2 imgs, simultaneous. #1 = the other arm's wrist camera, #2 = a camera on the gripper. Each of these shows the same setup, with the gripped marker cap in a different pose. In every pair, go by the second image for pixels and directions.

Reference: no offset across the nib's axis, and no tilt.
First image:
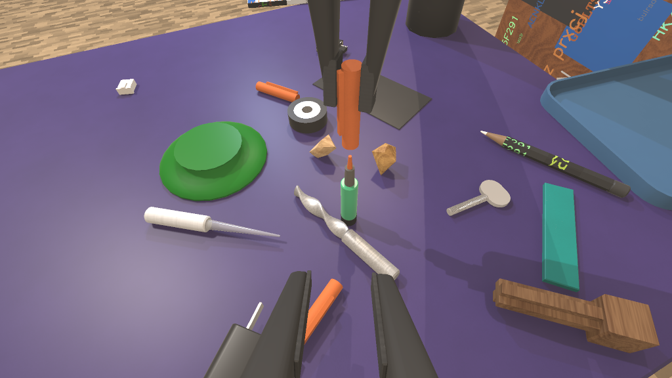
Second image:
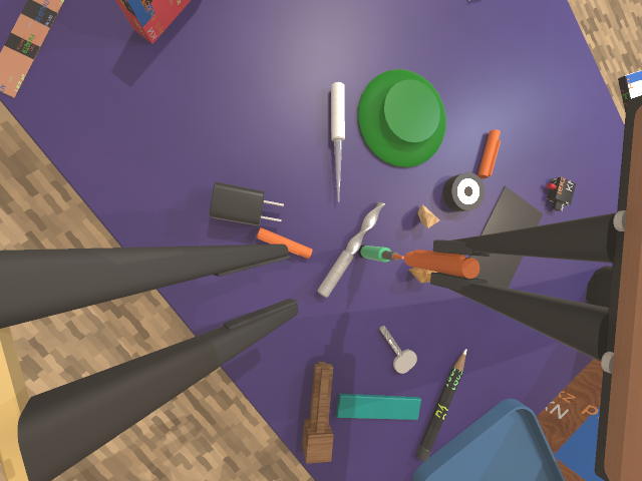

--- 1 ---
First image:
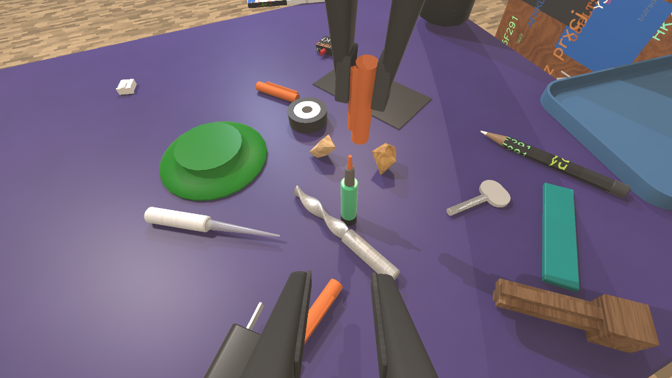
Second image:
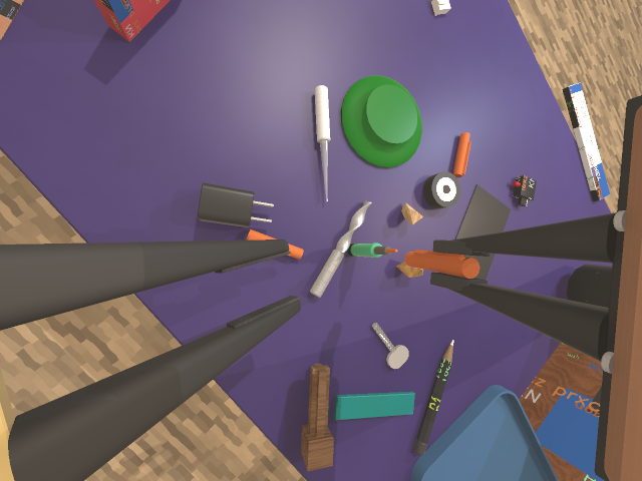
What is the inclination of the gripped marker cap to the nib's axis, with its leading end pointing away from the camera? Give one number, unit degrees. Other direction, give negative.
6
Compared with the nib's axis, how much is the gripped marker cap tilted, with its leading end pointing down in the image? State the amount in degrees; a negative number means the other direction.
-3
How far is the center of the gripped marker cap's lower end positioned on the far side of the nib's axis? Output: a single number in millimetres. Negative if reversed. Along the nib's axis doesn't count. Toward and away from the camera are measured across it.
0
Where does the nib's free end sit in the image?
(396, 250)
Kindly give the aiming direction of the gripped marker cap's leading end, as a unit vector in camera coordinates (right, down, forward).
[-0.20, -0.02, 0.98]
